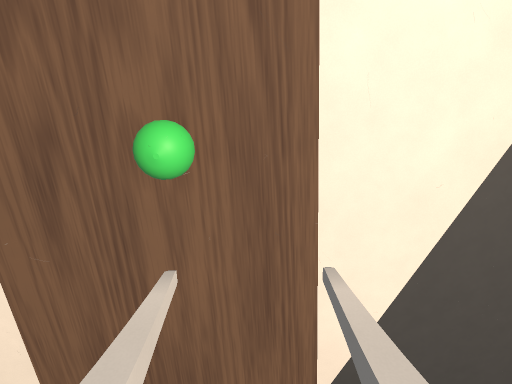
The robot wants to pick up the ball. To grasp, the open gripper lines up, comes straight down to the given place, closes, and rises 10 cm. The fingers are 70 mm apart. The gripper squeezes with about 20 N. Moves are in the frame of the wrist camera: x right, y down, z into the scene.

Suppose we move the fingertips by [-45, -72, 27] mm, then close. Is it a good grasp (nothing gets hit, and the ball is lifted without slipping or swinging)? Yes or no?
Yes
